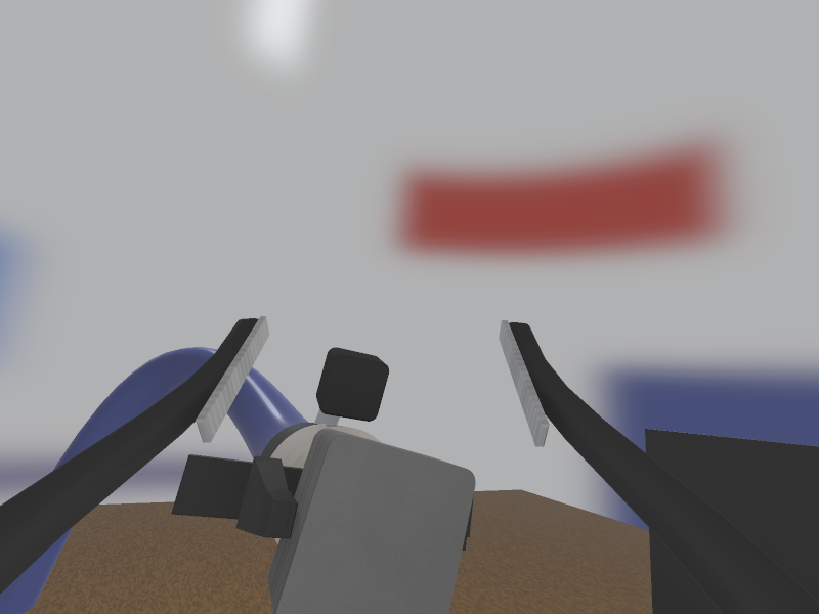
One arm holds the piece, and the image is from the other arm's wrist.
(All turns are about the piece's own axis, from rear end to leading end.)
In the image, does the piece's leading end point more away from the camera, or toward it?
toward
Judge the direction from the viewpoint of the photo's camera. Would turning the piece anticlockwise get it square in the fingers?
yes
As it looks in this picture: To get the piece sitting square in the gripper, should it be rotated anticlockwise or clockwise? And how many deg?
anticlockwise, 6°
